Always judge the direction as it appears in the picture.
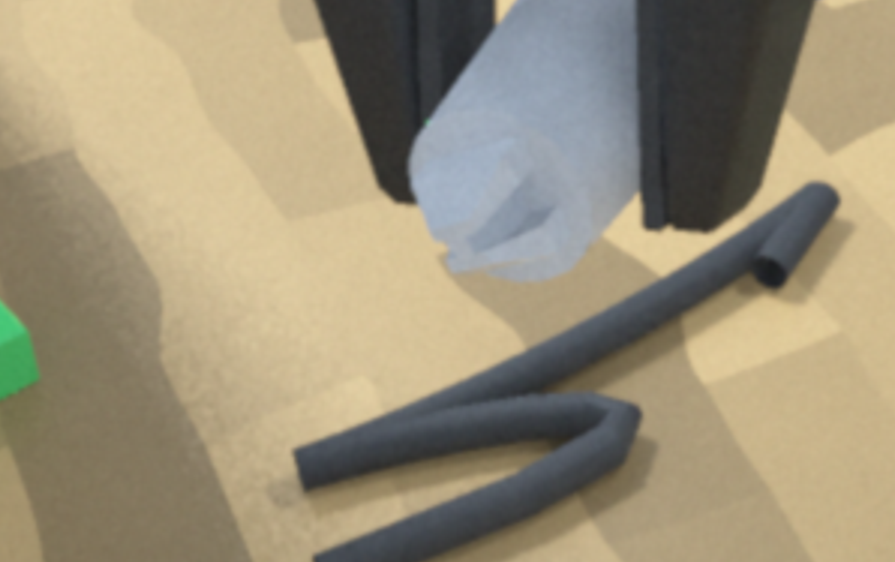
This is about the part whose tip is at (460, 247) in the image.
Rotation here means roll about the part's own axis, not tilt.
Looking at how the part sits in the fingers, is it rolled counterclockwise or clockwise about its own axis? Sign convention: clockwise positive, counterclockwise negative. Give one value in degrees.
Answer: -19.4
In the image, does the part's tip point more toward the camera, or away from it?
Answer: Toward
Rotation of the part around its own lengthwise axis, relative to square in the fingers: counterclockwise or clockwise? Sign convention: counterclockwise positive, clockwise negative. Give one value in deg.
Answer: 19.4
